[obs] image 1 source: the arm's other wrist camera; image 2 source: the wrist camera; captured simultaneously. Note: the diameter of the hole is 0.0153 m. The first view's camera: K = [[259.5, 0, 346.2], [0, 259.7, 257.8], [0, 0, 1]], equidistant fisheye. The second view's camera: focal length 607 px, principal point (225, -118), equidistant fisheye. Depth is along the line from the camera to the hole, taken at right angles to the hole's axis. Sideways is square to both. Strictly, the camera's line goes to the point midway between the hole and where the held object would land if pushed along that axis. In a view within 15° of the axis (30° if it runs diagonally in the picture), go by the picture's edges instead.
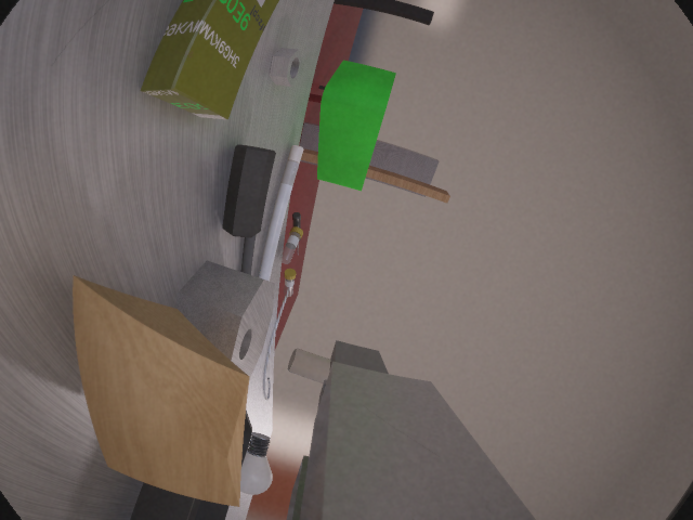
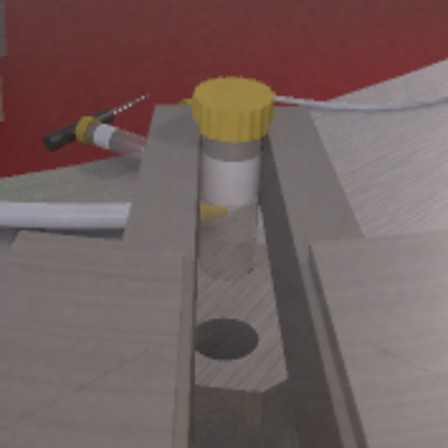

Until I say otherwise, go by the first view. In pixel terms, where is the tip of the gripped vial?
(292, 359)

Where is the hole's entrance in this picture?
(245, 344)

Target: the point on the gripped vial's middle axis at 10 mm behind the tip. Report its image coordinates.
(313, 366)

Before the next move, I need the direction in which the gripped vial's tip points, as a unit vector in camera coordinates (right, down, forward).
[-0.96, -0.28, 0.09]

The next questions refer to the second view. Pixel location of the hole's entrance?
(224, 338)

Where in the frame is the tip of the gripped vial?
(226, 264)

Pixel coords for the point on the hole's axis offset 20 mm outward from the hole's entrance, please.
(226, 272)

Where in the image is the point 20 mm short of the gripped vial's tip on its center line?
(229, 190)

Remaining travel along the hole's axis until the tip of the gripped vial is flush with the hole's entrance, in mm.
22.3 mm

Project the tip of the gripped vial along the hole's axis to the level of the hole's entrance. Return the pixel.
(224, 338)

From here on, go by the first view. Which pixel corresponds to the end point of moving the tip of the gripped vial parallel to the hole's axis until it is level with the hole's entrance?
(245, 344)

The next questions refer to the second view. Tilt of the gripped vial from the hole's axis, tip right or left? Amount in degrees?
0.8° left

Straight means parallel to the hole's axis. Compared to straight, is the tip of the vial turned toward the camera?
No
